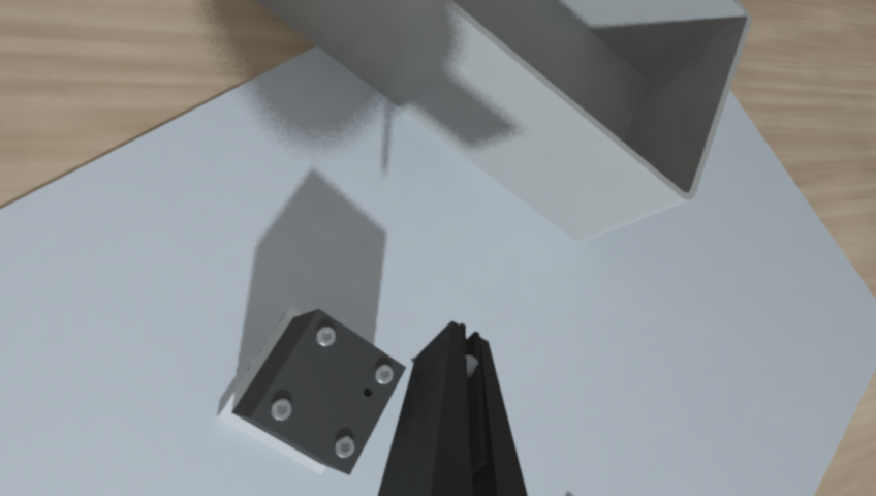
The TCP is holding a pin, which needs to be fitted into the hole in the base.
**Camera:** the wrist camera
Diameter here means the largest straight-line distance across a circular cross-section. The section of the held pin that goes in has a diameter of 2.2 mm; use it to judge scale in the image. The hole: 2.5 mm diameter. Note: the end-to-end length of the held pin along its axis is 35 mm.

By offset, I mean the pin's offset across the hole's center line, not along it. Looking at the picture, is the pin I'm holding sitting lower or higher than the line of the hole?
higher
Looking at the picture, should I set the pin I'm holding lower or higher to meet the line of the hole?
lower
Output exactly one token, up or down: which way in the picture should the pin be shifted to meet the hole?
down
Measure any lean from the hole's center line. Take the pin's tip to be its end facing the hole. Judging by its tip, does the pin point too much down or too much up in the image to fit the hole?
up
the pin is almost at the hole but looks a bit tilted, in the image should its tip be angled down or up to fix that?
its tip should be angled down.
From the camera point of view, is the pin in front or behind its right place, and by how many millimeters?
Behind, 9 mm
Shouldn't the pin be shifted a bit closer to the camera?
Yes
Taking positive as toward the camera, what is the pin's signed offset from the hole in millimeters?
-9 mm
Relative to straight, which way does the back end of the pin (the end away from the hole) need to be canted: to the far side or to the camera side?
Far side
